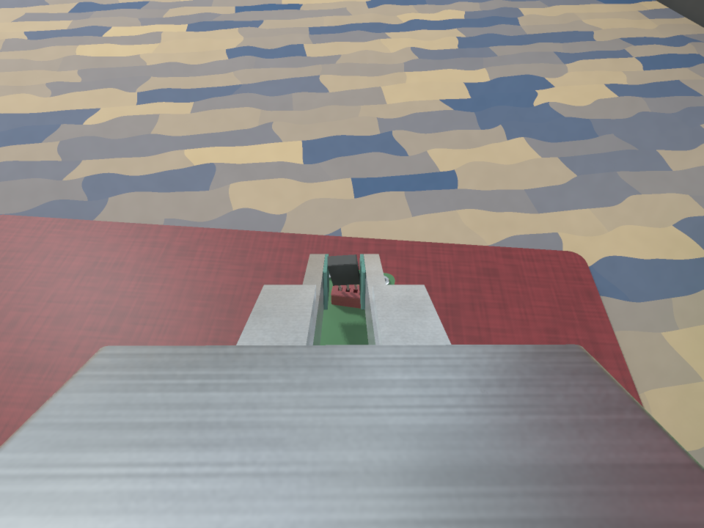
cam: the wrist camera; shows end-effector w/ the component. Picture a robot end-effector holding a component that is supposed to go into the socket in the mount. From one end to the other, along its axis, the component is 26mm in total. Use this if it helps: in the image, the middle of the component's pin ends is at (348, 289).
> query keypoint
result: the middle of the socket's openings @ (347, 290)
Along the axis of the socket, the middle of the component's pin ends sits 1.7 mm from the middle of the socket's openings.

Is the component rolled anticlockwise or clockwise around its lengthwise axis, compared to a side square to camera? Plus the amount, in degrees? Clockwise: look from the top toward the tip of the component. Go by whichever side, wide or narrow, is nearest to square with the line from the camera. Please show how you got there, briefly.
Across its tip, its midline runs from (339, 289) to (357, 288)
Square to the camera, that would run from (339, 291) to (357, 287)
So it's rolled about 11° clockwise
Answer: Clockwise, 11 degrees
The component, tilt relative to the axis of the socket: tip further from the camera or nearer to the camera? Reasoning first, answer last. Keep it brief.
If it were straight, the component would be seen about 34° from end-on
It's seen about 27° from end-on
Its top leans 34 - 27 = 7° nearer to the camera, so its tip points further from the camera
Answer: Further
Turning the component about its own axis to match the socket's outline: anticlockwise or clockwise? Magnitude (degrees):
Clockwise, 9 degrees
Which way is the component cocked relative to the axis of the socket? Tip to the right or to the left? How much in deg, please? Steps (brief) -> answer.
Tip at (348, 289)
20 mm back along its center line: (343, 266)
If it were straight, that would be at (348, 261)
The difference has a component of 5.3 px to the left
At about 2.49 px/mm, that's 5.3 / 2.49 = 2.1 mm
Its top leans asin(2.1 / 20) = 6° that way, so its tip points to the right
Answer: Right, 6 degrees
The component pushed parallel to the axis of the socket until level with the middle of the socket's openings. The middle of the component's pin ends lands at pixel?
(348, 291)
